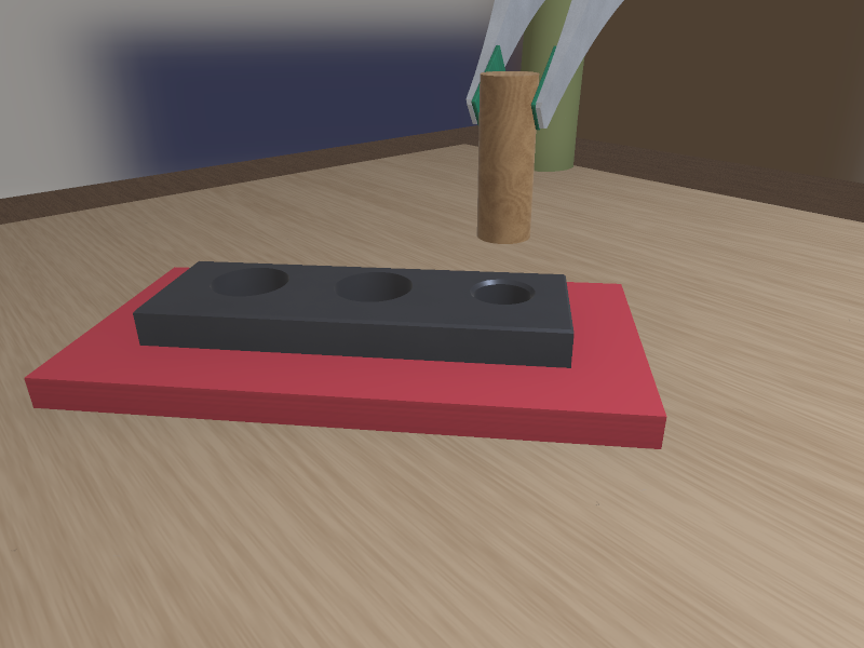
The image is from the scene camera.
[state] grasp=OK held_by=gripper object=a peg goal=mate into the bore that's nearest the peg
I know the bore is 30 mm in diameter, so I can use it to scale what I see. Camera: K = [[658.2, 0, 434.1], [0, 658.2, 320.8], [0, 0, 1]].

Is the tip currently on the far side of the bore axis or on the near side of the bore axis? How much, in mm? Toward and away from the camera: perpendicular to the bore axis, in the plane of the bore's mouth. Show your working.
Tip at [503, 235], bore at [502, 291]
Gap along the axis ≈ 30.9 mm
Pushed straight in, it lands at [501, 292]
Its miss has a component of 1.2 px to the near side
Scale that way ≈ 0.74 px/mm
Offset = 1.2 / 0.74 = 1.6 mm
Final answer: 1.6 mm to the near side
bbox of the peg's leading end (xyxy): [477, 227, 530, 244]
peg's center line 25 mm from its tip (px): [505, 186]
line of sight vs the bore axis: 67°
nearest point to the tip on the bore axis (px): [504, 234]
